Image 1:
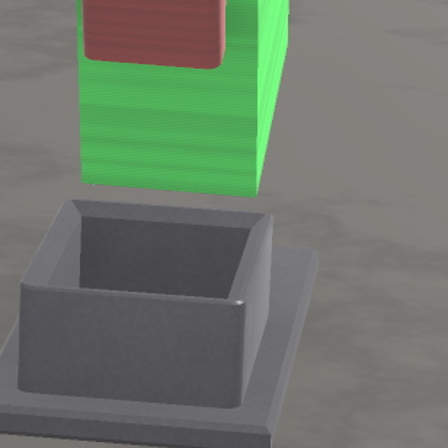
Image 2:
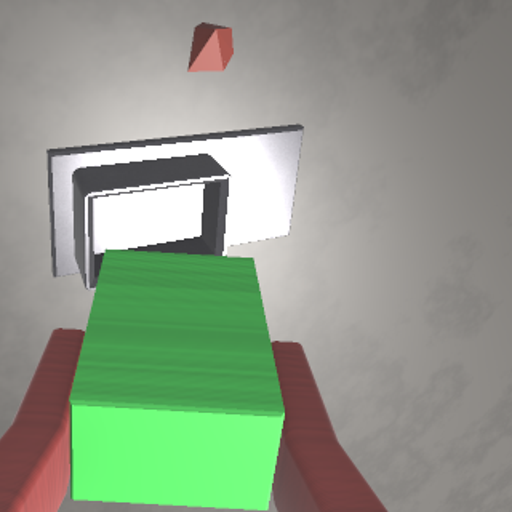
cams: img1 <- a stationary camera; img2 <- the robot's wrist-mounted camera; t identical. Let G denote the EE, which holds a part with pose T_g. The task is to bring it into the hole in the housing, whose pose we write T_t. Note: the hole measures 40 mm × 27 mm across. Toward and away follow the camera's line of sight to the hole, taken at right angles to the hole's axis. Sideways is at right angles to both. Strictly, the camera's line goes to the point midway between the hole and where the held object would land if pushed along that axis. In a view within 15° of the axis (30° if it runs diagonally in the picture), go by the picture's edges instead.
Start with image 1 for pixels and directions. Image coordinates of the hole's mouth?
(150, 247)

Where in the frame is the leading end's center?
(187, 114)

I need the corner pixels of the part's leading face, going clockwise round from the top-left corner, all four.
(126, 36), (283, 48), (252, 197), (86, 183)

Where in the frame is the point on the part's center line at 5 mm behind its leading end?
(187, 87)

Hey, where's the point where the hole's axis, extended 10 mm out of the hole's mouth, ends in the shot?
(153, 184)

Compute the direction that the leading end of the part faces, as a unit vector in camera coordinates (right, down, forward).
[0.03, 0.79, 0.61]

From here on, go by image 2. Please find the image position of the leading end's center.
(176, 292)

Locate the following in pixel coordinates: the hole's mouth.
(160, 232)

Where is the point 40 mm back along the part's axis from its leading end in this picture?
(173, 420)

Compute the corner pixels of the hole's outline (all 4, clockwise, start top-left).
(94, 201), (223, 184), (217, 258), (95, 281)

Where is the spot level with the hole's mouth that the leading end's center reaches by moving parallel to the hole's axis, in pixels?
(151, 248)

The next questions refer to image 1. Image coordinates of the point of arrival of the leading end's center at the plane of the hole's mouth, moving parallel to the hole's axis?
(181, 255)

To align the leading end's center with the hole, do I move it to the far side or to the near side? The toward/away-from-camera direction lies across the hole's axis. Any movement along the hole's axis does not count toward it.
far side

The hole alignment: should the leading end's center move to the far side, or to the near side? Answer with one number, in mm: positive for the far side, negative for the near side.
3.4

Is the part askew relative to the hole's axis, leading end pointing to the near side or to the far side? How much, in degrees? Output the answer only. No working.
far side, 21 deg

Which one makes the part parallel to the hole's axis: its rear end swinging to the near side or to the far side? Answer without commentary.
far side

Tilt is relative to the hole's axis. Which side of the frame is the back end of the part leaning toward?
Left

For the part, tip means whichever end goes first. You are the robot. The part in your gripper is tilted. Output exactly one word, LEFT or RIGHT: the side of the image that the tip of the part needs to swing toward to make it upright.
LEFT

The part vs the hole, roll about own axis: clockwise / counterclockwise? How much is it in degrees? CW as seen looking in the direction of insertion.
clockwise, 1 deg
